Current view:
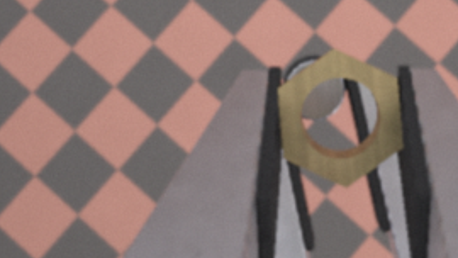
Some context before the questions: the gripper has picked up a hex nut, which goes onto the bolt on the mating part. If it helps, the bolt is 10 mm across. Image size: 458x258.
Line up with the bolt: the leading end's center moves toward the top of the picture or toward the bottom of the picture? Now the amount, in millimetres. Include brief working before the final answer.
Leading end at (339, 112), bolt at (315, 90)
Gap along the axis ≈ 17.2 mm
Pushed straight on, it lands at (335, 106)
Its miss has a component of 15.8 px toward the bottom of the picture
Scale that way ≈ 6.19 px/mm
Offset = 15.8 / 6.19 = 2.6 mm
Answer: up, 2.6 mm
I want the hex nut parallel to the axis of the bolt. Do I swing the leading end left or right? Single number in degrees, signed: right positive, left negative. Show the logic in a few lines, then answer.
Leading end at (339, 112)
10 mm back along its center line: (340, 119)
If it were straight, that would be at (342, 116)
The difference has a component of 1.6 px left
At about 7.56 px/mm, that's 1.6 / 7.56 = 0.2 mm
Its tail end leans asin(0.2 / 10) = 1° that way, so its leading end points right
Answer: -1
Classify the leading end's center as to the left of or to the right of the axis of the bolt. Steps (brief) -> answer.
Leading end at (339, 112), bolt at (315, 90)
Gap along the axis ≈ 17.2 mm
Pushed straight on, it lands at (335, 106)
Its miss has a component of 20.4 px right
Scale that way ≈ 6.11 px/mm
Offset = 20.4 / 6.11 = 3.3 mm
Answer: right
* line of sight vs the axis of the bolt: 2 degrees
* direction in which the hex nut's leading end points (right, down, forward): [-0.02, 0.09, 1.00]
